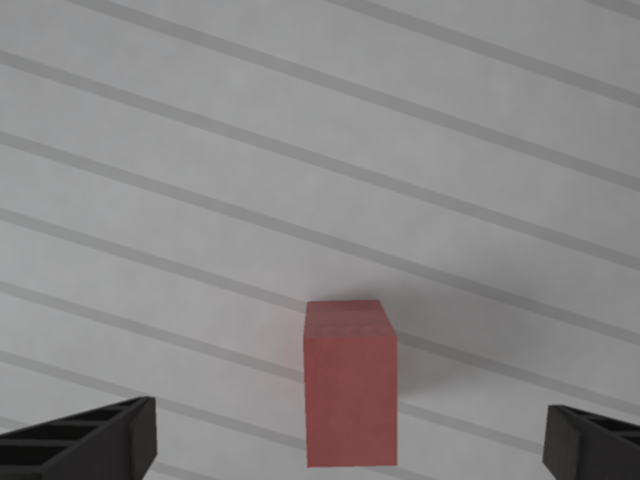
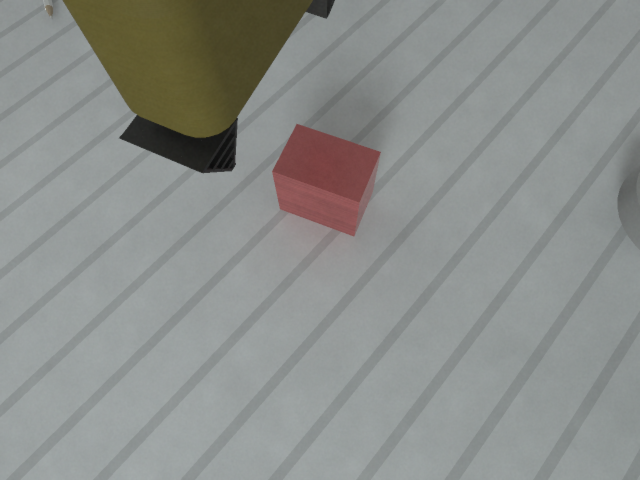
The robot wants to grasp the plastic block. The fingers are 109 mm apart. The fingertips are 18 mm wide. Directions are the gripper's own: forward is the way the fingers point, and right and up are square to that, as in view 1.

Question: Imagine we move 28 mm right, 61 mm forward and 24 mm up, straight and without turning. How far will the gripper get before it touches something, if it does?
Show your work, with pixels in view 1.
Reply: Path of the gripper's tip: [350, 429] to [409, 291]
Height above the table: 128 mm to 66 mm
Nothing is in the way.
Answer: All the way

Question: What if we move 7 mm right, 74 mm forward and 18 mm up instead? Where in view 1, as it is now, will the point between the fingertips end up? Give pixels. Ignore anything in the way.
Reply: [355, 296]
